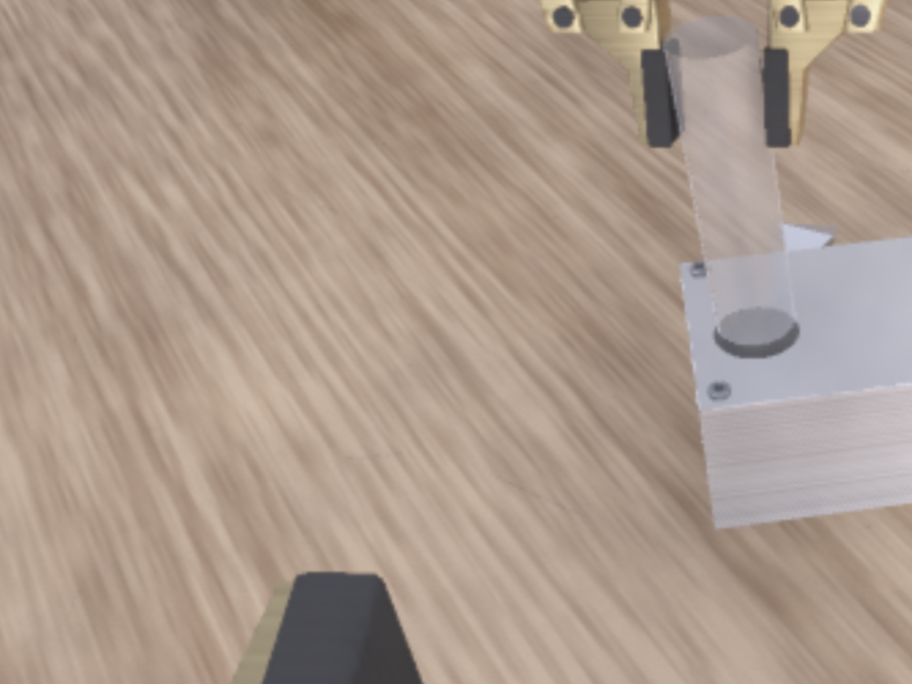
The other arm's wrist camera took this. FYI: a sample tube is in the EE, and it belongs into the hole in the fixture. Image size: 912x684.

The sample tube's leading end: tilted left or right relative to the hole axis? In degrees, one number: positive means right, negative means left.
4
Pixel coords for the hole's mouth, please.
[756, 332]
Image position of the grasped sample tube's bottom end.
[756, 324]
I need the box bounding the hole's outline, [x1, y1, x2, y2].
[713, 307, 799, 358]
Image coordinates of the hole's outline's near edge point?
[758, 358]
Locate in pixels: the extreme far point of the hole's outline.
[754, 307]
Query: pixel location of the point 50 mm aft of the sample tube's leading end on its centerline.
[727, 146]
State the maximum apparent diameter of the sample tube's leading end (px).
71 px
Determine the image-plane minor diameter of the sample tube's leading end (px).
42 px
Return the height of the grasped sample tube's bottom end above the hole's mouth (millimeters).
1.9 mm
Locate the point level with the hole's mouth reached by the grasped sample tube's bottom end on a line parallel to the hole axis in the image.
[757, 330]
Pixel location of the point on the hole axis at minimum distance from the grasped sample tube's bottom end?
[756, 326]
